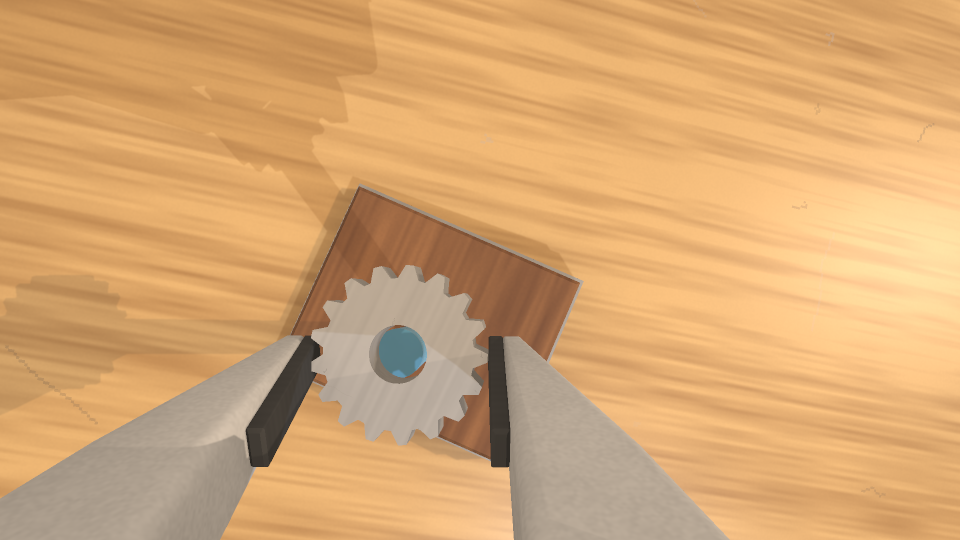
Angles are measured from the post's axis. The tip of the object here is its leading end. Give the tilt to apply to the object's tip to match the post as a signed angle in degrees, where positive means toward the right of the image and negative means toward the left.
-3°
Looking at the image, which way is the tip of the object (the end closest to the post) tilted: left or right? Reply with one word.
right
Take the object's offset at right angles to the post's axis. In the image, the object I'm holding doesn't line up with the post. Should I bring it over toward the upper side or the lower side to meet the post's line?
lower
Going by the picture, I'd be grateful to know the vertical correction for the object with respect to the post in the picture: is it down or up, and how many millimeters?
Down, 1.1 mm
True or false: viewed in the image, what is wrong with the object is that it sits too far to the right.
True
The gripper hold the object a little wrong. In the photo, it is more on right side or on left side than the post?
Right side
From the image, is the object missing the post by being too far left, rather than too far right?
No
